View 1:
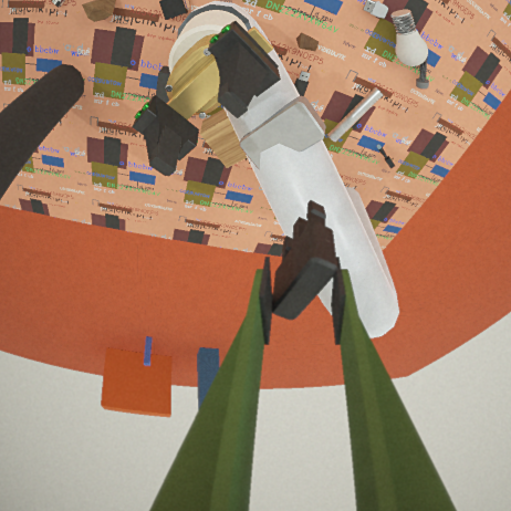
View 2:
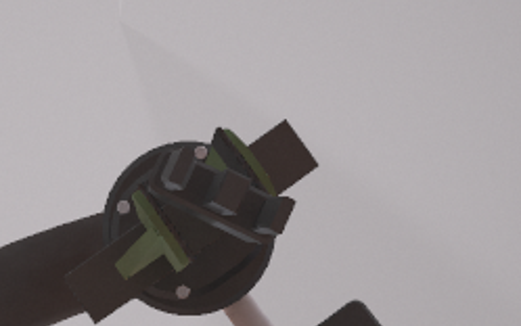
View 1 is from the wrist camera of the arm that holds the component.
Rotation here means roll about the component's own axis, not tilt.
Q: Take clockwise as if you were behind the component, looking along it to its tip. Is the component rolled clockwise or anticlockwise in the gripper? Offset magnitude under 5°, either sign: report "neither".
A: Clockwise
